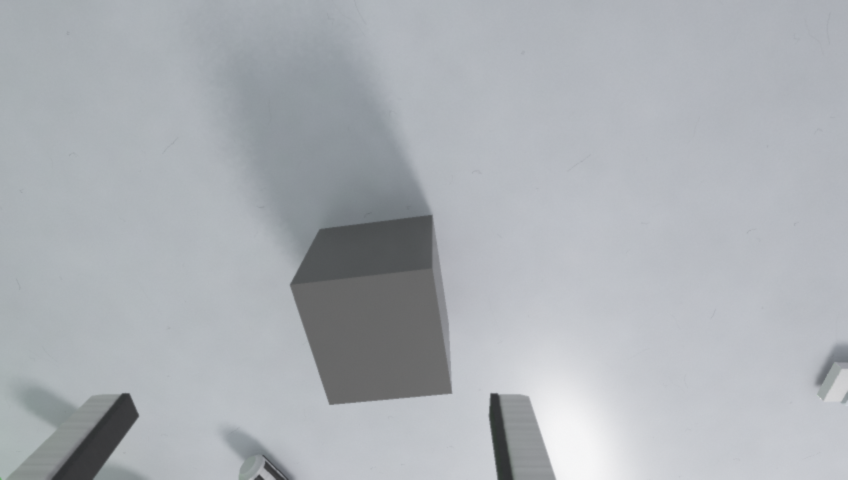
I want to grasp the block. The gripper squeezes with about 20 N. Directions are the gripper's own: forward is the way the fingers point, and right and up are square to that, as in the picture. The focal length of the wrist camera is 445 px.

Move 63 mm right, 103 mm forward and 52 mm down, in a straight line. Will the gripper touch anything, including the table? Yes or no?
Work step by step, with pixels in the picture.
Path of the gripper's tip: (310, 403) to (513, 313)
Height above the table: 115 mm to 11 mm
After 87 mm, a finger hits the block at (375, 338).
Answer: Yes

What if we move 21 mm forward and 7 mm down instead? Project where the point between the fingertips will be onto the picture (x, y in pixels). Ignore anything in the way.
(334, 363)

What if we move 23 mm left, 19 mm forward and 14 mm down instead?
(248, 386)

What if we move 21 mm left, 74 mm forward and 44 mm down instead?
(319, 340)

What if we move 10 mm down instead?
(316, 436)

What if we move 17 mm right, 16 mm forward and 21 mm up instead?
(391, 278)

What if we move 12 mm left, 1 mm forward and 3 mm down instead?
(260, 407)
